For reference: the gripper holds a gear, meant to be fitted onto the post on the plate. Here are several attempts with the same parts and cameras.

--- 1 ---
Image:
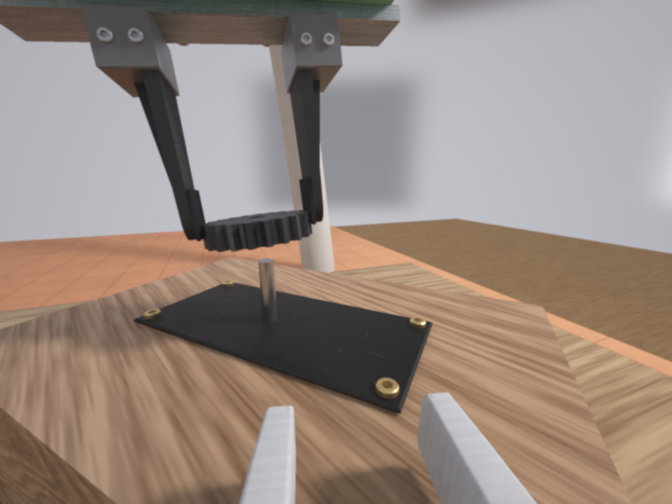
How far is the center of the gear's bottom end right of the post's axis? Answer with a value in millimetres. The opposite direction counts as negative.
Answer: -1.6
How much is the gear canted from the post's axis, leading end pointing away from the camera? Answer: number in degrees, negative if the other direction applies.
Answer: -3
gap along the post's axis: 9.3 mm

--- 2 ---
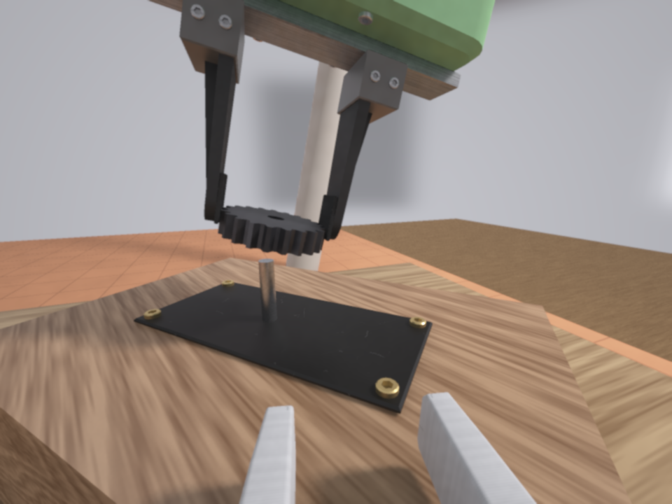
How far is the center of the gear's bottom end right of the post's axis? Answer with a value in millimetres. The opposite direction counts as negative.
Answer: 3.0
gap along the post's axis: 8.9 mm

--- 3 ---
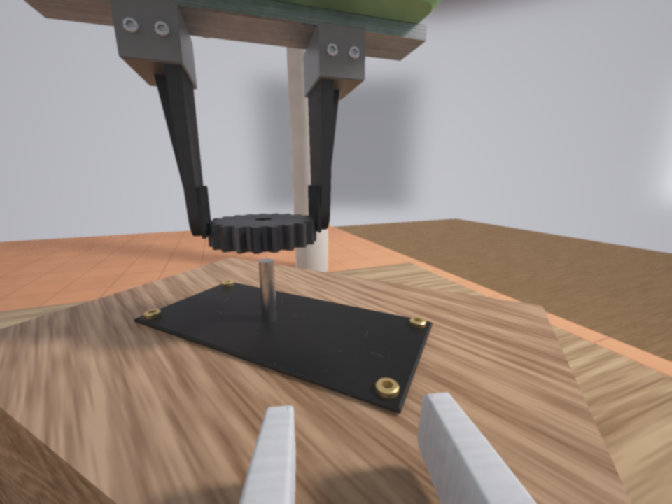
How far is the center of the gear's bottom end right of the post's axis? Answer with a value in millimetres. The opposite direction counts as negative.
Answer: 0.0
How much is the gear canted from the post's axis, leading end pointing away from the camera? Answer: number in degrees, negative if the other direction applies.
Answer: 0
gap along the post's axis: 8.4 mm

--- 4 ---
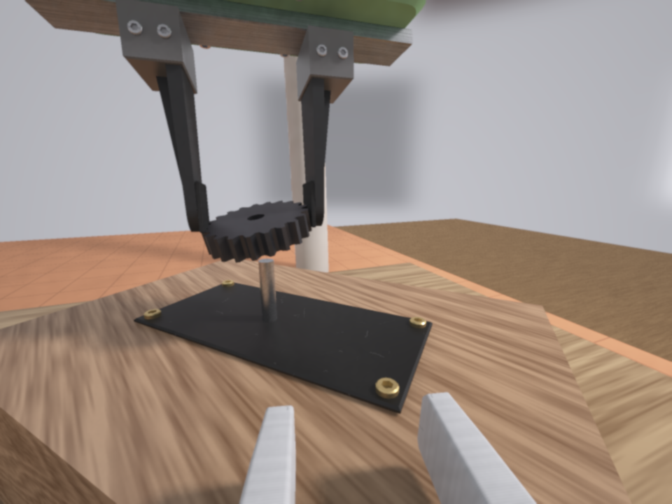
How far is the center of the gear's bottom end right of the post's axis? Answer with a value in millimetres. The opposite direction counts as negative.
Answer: -1.2
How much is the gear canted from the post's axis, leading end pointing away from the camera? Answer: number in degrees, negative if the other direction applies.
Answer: 10
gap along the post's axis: 9.6 mm

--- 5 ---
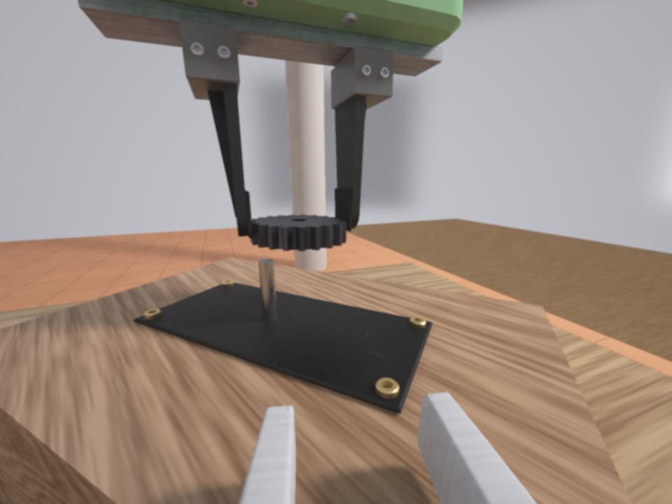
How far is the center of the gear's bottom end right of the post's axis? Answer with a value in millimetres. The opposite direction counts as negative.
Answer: 15.0
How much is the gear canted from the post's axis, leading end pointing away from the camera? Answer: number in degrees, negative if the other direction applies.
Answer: 0
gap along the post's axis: 6.3 mm

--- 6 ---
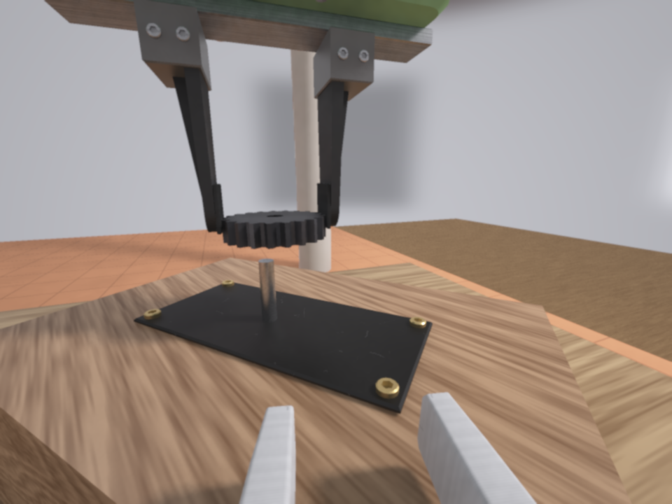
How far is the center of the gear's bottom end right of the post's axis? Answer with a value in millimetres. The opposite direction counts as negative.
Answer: 4.8
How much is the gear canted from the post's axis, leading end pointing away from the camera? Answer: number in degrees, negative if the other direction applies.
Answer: 0
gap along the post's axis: 9.1 mm

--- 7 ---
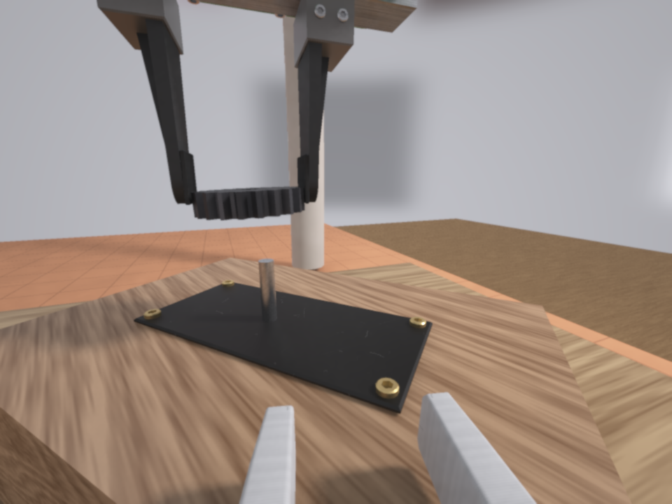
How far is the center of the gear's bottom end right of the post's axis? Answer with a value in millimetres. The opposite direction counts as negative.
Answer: -4.3
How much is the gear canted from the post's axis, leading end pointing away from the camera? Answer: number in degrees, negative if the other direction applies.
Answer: 0
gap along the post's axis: 20.5 mm

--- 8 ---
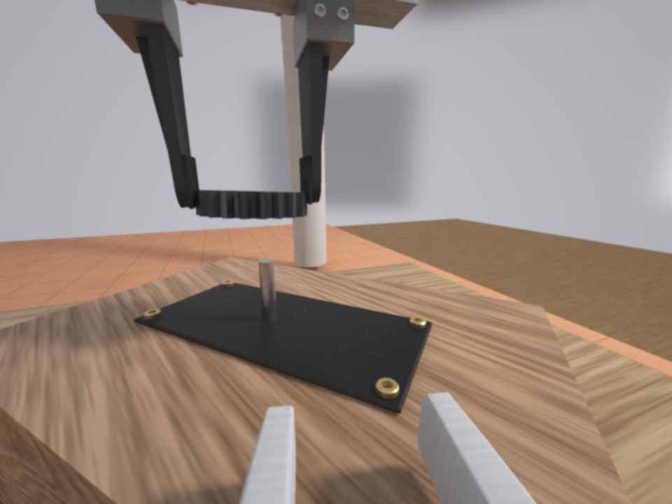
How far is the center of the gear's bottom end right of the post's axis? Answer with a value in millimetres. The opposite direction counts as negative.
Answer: -3.5
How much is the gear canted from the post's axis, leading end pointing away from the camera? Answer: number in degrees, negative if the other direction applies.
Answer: -2
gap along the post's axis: 19.7 mm
